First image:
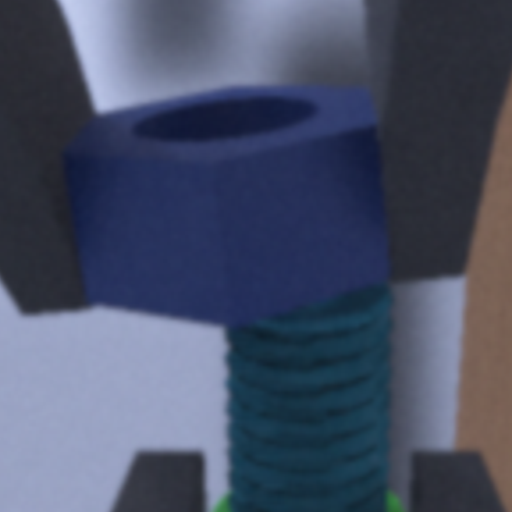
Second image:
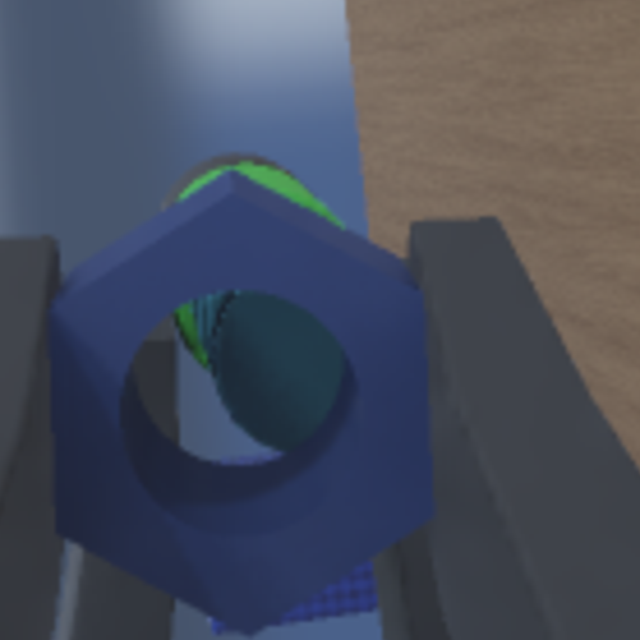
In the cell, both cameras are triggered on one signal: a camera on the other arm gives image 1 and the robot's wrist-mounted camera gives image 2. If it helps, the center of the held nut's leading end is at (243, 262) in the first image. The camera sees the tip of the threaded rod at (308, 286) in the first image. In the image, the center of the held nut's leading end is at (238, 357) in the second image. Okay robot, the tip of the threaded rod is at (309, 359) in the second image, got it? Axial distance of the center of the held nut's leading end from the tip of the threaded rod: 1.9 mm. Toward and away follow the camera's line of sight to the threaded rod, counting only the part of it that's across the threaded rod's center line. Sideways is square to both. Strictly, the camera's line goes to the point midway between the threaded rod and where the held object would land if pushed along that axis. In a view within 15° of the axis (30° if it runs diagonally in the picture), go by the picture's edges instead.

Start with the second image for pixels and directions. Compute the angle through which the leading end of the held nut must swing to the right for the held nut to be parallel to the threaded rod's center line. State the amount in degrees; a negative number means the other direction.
-5
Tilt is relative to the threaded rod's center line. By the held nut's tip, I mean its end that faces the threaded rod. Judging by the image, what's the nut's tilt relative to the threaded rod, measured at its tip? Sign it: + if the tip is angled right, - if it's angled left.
5°
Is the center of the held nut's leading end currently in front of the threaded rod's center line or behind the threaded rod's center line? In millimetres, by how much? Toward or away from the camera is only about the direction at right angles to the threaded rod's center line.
In front, 3 mm
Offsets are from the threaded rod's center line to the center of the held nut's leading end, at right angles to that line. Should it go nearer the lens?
No
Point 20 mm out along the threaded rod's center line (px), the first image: (308, 68)
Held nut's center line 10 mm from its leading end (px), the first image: (230, 157)
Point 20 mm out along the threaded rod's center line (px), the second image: (358, 444)
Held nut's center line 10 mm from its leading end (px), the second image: (239, 396)
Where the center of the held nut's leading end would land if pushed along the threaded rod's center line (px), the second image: (235, 351)
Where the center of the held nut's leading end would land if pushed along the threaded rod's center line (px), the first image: (244, 282)
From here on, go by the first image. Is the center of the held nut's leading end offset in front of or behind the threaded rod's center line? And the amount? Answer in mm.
Behind, 1 mm
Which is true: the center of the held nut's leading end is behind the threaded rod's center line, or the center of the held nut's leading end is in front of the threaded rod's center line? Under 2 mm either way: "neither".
neither
